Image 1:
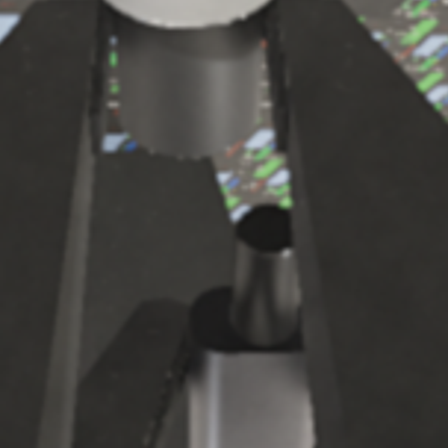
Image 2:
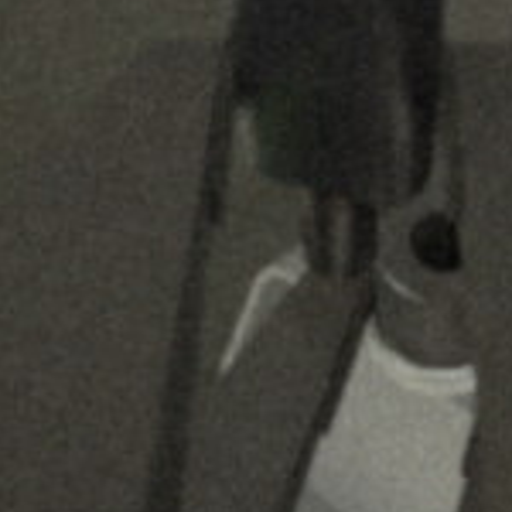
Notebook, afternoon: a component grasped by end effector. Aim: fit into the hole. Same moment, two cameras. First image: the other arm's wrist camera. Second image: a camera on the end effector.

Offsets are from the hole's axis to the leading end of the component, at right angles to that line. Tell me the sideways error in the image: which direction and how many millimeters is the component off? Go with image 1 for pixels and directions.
Right, 9.9 mm
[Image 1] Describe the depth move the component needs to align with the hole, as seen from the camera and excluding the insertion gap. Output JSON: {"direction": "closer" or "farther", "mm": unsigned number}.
{"direction": "farther", "mm": 9.5}
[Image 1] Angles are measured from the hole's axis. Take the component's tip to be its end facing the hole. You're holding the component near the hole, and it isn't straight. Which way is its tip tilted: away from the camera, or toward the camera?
toward
